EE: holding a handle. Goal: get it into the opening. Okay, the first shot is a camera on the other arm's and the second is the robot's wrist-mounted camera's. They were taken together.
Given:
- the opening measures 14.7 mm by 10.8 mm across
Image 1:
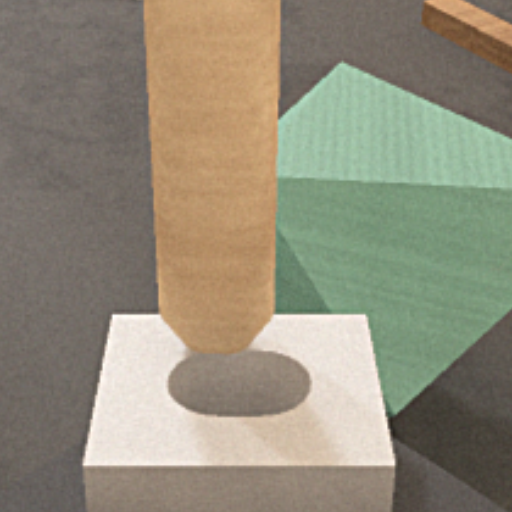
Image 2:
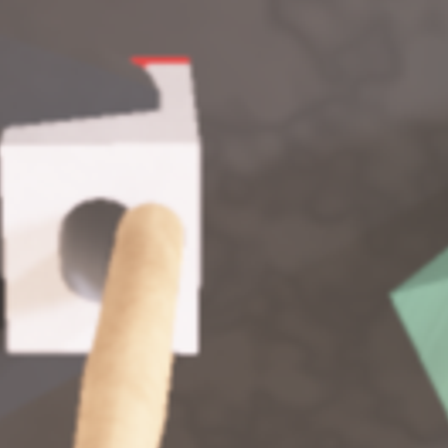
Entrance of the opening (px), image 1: [239, 381]
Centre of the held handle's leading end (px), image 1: [216, 338]
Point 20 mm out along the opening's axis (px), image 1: [239, 208]
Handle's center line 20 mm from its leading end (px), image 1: [214, 178]
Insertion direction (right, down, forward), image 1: [0.00, 0.89, 0.45]
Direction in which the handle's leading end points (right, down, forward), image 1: [0.00, 0.86, 0.52]
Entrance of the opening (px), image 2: [100, 251]
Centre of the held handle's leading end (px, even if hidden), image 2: [152, 235]
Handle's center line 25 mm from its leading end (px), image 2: [137, 323]
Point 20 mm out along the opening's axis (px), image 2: [96, 320]
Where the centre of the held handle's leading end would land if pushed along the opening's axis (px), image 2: [152, 233]
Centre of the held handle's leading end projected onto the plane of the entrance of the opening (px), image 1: [217, 343]

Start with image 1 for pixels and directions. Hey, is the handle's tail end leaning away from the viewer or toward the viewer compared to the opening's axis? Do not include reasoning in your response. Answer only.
Toward

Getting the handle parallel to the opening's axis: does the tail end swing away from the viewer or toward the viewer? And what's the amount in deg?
4 deg away

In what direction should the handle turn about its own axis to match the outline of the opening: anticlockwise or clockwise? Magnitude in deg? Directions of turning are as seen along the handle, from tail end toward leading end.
5 deg anticlockwise

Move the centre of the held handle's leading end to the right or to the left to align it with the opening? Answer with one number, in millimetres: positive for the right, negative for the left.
2.3

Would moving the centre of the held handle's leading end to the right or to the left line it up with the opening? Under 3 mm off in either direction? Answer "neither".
neither

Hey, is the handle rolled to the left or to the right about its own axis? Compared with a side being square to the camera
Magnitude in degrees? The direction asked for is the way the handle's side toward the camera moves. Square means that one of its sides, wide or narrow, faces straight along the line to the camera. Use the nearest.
7 deg left

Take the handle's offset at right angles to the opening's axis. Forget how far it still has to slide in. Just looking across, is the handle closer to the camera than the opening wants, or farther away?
farther away

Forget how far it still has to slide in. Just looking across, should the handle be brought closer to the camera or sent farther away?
closer
